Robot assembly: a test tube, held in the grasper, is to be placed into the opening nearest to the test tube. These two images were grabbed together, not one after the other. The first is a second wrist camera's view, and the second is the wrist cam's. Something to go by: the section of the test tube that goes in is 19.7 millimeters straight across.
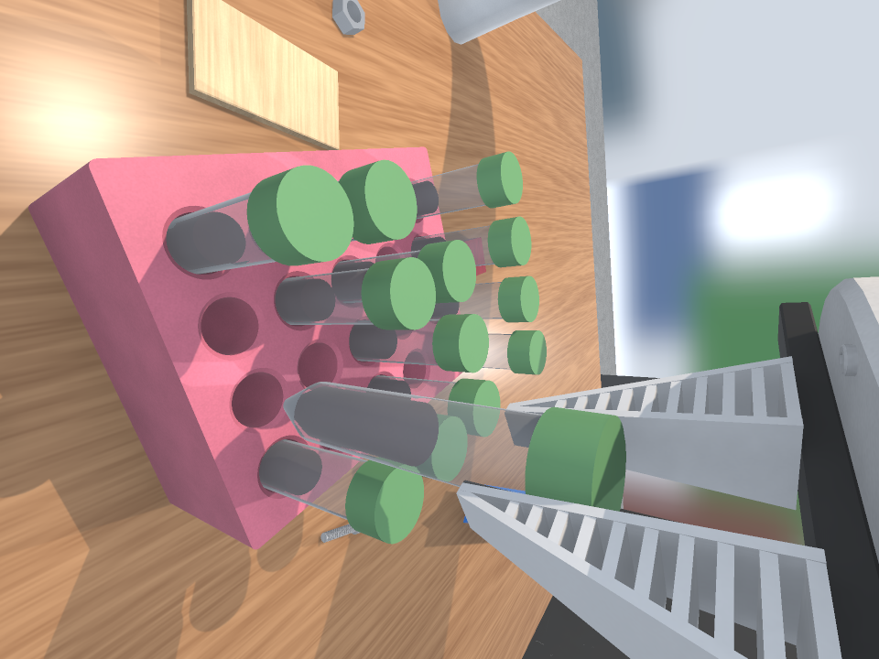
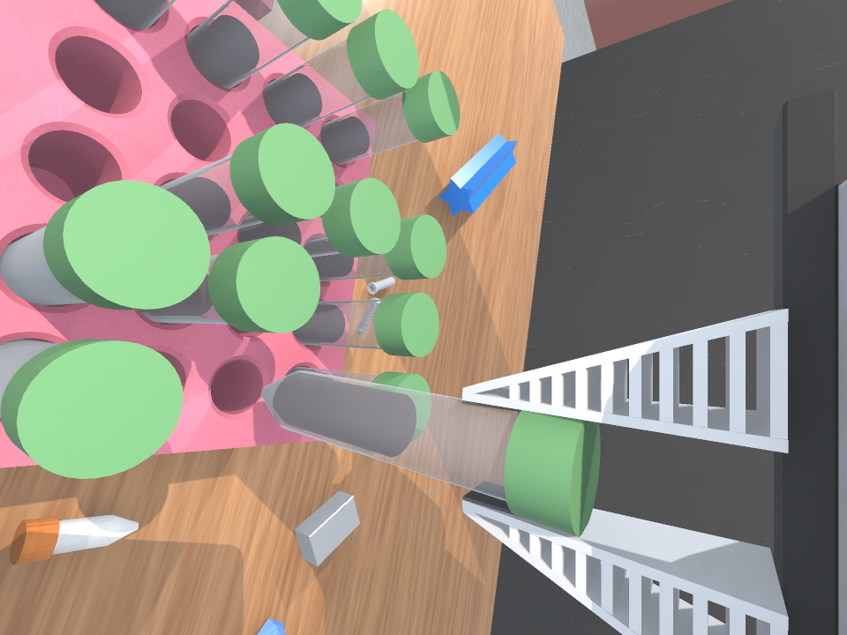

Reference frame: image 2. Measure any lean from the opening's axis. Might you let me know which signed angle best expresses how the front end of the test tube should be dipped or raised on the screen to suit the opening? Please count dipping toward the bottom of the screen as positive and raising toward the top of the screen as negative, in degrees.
+2°
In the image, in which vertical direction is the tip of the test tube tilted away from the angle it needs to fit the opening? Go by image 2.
Up
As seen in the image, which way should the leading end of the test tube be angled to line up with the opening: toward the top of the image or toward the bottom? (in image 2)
bottom
